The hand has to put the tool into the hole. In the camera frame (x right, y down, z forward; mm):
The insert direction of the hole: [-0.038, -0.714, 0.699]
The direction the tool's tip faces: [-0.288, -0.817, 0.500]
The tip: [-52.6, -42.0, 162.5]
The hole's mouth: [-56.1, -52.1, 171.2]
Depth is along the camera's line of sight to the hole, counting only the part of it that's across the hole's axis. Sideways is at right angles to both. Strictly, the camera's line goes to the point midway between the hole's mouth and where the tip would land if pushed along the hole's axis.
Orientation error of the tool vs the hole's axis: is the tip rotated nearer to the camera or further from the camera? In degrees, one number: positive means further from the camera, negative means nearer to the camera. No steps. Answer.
-4
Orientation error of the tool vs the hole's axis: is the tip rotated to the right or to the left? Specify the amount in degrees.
left, 19°
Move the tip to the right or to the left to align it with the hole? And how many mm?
left, 3.1 mm
